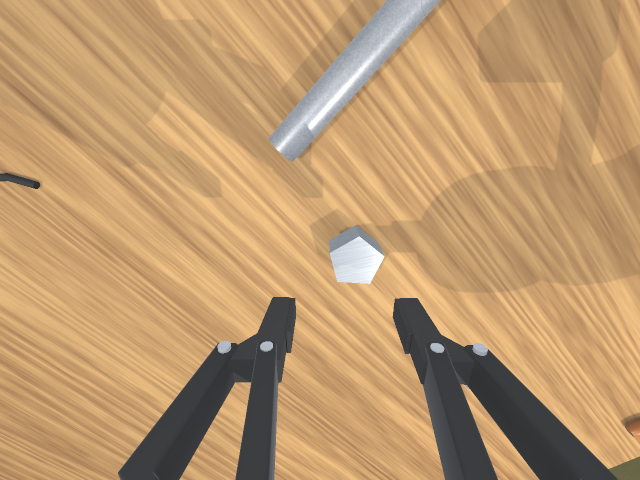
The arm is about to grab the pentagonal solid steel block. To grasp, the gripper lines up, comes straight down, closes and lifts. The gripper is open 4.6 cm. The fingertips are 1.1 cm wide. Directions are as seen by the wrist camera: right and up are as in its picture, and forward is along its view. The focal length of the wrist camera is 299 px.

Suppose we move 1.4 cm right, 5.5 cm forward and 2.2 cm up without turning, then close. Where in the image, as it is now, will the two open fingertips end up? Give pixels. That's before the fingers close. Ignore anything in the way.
(324, 255) and (394, 255)

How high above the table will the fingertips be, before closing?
1.0 cm

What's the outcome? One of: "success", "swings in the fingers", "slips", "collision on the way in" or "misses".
success
